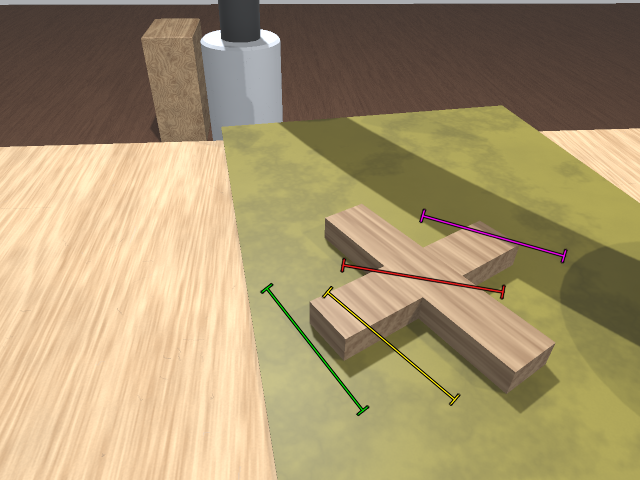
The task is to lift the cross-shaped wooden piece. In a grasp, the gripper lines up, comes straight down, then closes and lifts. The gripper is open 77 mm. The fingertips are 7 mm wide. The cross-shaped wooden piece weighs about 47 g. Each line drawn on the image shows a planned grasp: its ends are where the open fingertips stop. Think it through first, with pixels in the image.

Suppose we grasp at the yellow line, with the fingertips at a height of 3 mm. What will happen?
Open fingertips: (327, 292) and (454, 399)
Way in: clear.
The fingers overlap it by 11 mm from their tips.
Width at the pads: 26 mm
Once gripped, the pads press on it about 5° from head-on.
Weight: about 47 g
Center of mass: (420, 281), 39 mm horizontally from the middle of where it's gripped
The pads can hold that.
Answer: It's held firmly, and lifts cleanly.
